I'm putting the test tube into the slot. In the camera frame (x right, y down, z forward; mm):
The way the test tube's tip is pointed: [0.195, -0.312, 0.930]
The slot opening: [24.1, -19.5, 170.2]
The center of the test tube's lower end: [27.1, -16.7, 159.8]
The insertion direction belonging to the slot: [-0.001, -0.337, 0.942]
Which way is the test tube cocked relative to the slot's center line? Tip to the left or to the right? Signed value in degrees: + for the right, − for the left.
11.3
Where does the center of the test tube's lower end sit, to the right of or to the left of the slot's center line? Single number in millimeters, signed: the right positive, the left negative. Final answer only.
3.0
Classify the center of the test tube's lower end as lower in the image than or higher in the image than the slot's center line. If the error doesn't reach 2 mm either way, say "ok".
ok
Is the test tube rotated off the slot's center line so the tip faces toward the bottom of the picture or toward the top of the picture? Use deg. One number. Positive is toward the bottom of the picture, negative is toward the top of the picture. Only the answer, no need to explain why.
1.1
